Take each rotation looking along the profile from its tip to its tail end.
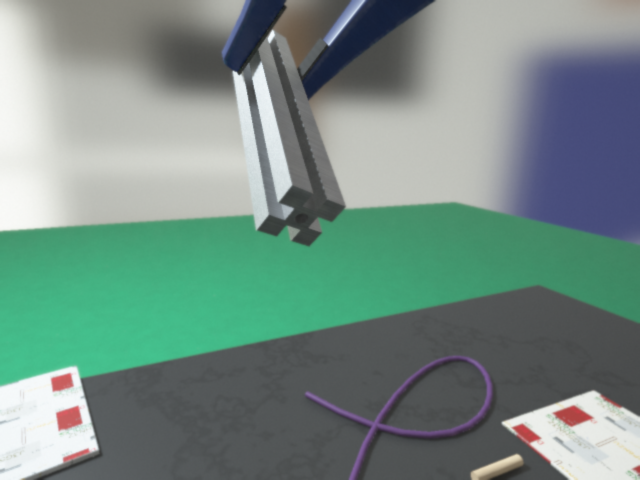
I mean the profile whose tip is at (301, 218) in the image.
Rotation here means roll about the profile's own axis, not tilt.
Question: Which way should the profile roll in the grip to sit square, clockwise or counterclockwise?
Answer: Clockwise
